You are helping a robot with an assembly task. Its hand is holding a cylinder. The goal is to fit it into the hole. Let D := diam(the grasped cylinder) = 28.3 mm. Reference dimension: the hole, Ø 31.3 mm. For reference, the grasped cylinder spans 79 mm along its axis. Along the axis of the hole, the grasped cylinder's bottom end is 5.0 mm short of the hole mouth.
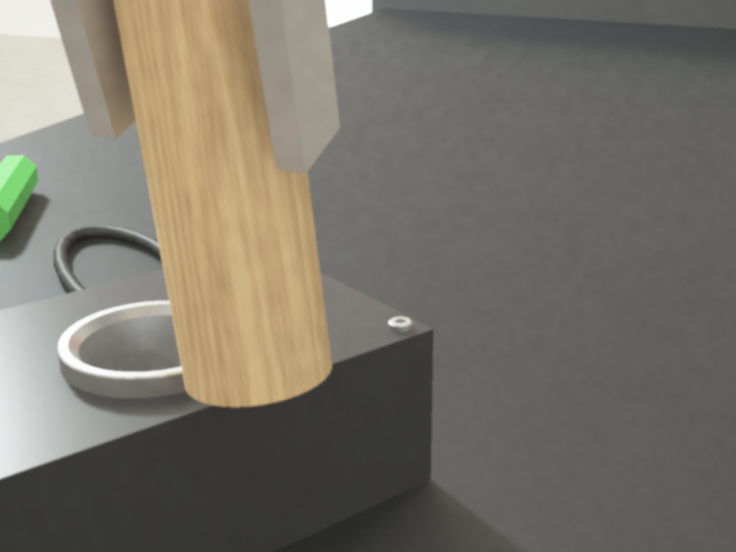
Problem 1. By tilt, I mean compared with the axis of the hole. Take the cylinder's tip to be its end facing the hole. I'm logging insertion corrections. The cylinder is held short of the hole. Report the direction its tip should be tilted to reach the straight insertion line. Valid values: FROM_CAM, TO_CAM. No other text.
FROM_CAM
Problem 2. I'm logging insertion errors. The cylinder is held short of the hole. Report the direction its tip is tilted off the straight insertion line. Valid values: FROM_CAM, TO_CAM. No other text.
TO_CAM
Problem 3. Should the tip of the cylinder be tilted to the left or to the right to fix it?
The tip should be tilted to the left.
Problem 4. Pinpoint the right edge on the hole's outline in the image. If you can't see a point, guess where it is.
[223, 329]
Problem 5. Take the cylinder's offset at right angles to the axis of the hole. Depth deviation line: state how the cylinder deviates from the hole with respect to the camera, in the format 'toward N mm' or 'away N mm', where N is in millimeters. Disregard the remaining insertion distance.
toward 32.6 mm
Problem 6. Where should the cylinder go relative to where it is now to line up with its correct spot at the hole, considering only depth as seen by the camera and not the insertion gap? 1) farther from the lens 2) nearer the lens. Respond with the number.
1
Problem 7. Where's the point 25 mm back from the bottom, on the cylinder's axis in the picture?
[239, 250]
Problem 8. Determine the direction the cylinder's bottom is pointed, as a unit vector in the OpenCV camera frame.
[0.09, 0.93, 0.36]
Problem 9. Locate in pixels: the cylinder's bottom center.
[258, 373]
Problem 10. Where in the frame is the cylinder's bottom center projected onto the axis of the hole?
[149, 314]
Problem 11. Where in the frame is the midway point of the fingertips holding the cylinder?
[214, 132]
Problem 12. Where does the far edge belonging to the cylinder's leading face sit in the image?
[253, 346]
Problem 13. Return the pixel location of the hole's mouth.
[151, 335]
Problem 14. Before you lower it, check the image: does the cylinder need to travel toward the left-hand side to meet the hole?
Yes
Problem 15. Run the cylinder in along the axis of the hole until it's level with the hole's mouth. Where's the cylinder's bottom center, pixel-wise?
[260, 396]
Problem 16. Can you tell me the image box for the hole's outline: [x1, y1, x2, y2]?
[77, 307, 223, 368]
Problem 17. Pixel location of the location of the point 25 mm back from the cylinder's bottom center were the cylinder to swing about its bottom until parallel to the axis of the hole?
[251, 251]
